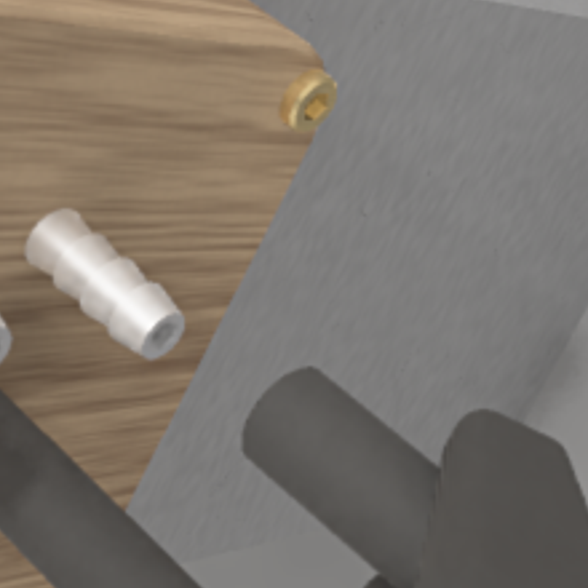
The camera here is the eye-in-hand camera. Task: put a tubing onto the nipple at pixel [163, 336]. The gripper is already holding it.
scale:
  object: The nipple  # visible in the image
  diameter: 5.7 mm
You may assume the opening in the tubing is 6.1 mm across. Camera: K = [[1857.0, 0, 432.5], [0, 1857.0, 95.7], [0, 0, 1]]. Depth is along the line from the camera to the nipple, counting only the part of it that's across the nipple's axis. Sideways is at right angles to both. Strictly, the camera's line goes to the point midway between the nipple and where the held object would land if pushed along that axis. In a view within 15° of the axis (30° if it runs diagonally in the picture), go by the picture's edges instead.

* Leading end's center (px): (280, 411)
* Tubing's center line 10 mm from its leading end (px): (376, 492)
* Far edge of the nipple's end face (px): (174, 345)
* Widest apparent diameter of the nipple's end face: 56 px
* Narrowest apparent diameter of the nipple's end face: 28 px
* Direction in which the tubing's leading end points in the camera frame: [-0.72, -0.49, 0.50]
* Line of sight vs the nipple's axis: 59°
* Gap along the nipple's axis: 16.3 mm
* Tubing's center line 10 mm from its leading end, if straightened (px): (375, 495)
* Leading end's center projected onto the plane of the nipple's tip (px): (140, 287)
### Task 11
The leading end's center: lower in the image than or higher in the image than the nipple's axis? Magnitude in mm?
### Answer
1.6 mm higher
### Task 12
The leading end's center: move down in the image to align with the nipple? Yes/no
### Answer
Yes
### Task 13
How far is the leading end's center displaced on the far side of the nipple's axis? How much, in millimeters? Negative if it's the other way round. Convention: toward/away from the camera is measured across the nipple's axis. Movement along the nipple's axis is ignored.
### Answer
-7.4
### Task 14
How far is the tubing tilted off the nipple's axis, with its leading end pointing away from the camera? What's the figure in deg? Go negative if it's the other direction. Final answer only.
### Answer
1
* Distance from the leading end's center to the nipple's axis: 7.6 mm
